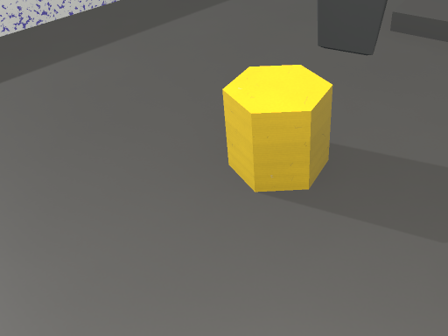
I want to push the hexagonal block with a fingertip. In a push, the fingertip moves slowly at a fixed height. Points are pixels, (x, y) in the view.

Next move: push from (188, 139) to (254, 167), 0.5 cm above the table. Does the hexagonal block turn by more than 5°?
Yes
